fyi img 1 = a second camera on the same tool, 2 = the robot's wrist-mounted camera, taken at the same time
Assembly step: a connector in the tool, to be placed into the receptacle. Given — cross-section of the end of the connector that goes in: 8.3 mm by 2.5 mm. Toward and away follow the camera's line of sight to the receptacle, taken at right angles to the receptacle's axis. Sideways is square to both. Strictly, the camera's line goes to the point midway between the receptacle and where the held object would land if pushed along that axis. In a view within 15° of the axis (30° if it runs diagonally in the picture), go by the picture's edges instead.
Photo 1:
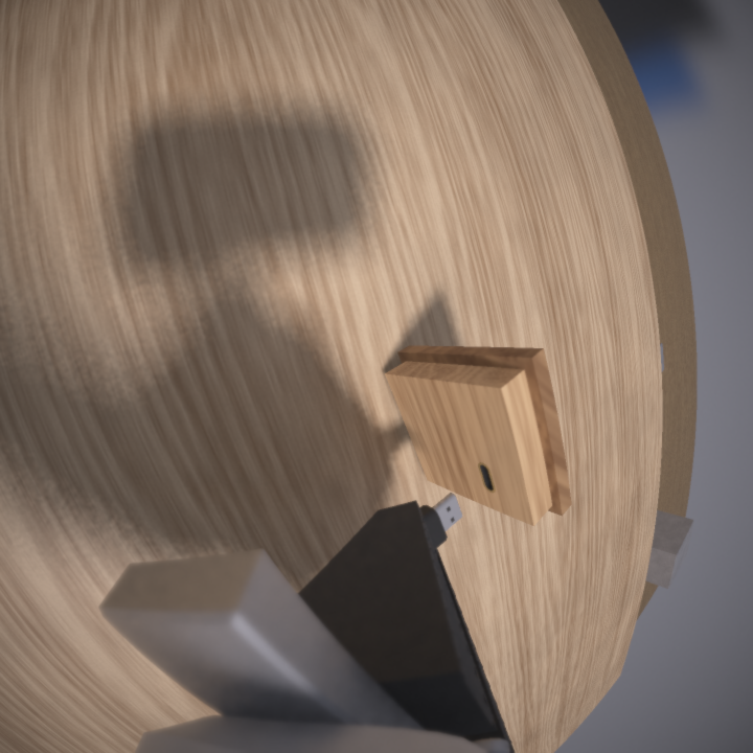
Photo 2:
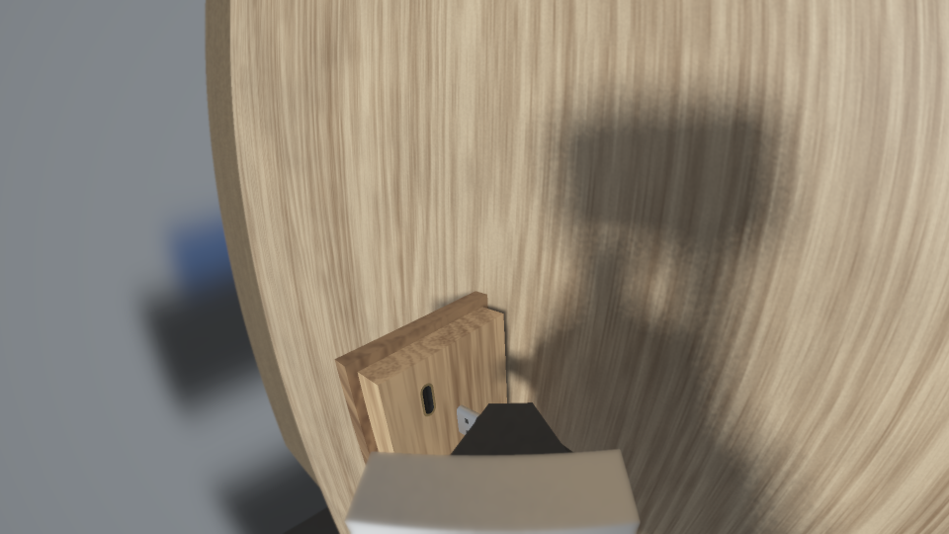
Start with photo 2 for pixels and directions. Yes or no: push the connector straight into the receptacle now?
Yes. It's lined up and straight, so push it straight in.
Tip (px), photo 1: (456, 504)
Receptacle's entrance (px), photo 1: (486, 478)
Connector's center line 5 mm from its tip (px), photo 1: (442, 516)
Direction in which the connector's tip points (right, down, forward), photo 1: [0.78, -0.46, 0.43]
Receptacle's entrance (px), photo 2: (428, 400)
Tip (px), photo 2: (460, 418)
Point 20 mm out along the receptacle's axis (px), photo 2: (488, 433)
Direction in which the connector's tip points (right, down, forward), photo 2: [-0.74, -0.18, 0.65]
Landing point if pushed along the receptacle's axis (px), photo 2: (428, 400)
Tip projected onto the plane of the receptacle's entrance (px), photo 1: (486, 477)
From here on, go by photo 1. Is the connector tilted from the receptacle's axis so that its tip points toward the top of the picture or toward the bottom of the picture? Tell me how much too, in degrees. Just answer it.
0°
